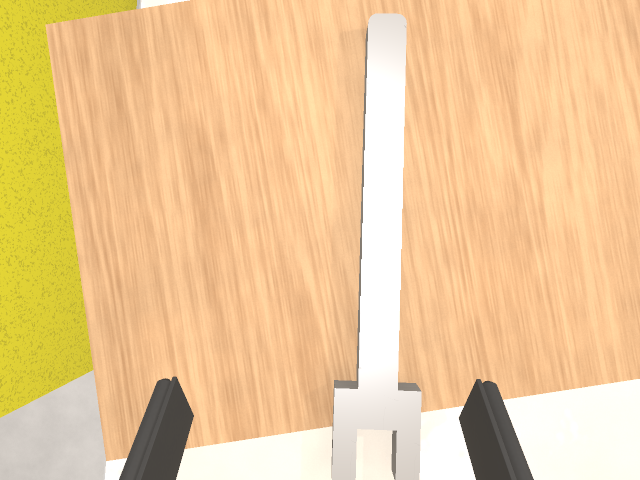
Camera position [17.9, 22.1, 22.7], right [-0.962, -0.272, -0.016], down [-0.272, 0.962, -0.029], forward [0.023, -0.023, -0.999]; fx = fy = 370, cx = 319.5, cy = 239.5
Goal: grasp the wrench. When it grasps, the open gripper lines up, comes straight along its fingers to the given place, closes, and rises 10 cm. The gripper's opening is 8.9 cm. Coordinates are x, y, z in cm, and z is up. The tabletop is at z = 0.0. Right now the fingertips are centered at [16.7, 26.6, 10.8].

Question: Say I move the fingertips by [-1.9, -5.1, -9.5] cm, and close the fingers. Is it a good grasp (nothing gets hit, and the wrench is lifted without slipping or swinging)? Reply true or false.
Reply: true

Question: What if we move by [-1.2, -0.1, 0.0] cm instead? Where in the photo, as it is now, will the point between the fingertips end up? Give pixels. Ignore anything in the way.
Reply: [362, 405]

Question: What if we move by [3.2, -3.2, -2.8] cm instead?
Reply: [270, 268]

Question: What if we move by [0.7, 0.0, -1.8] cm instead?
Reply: [307, 373]

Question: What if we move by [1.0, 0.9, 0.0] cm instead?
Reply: [286, 415]
